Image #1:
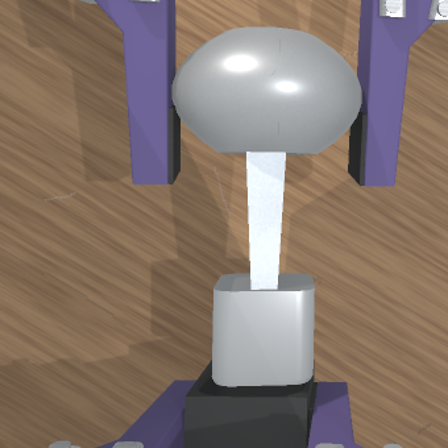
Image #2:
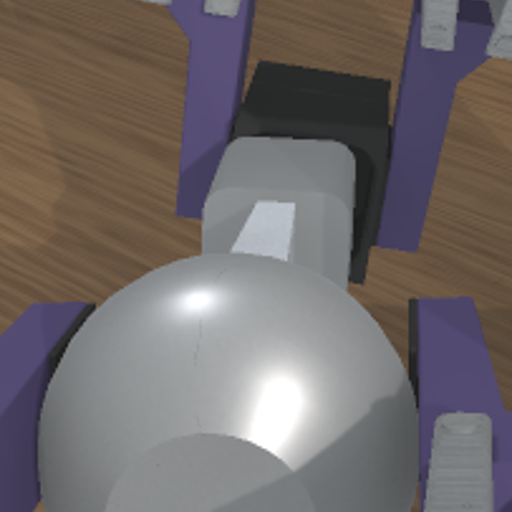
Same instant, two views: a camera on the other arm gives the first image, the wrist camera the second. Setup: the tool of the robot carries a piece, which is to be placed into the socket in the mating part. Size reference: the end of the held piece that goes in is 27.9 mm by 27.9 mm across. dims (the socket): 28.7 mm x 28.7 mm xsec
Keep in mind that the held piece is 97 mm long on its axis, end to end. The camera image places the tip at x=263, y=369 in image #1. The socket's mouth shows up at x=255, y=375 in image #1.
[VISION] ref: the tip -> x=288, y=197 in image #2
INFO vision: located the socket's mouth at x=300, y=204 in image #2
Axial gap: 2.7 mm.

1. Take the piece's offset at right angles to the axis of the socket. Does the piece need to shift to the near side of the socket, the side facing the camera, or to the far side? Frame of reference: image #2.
far

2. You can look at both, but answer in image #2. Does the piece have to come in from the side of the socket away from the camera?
No

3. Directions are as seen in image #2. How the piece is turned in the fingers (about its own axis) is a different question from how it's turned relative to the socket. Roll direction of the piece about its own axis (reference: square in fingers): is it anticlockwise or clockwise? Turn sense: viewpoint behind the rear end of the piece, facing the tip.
clockwise

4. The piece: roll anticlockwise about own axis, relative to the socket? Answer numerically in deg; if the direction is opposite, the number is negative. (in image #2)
+6

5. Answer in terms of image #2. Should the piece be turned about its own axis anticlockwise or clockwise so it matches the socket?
clockwise

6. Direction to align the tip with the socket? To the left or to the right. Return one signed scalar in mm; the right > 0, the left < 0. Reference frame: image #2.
+2.8

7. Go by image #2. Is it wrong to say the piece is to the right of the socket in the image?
Yes

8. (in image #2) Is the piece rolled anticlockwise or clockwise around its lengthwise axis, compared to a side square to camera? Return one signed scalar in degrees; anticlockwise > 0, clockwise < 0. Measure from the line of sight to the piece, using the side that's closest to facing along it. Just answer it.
+10
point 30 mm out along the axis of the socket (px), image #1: x=257, y=274
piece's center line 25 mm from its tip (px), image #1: x=265, y=283
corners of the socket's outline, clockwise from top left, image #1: x=218, y=359, x=307, y=360, x=300, y=394, x=194, y=393
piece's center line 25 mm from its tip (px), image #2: x=275, y=256
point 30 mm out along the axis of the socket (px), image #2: x=286, y=276
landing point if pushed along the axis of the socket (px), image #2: x=290, y=192
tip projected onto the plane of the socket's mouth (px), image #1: x=263, y=378

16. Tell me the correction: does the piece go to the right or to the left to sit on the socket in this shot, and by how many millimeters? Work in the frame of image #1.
To the left, 2.3 millimeters

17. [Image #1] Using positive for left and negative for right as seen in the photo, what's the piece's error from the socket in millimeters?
-2.3 mm
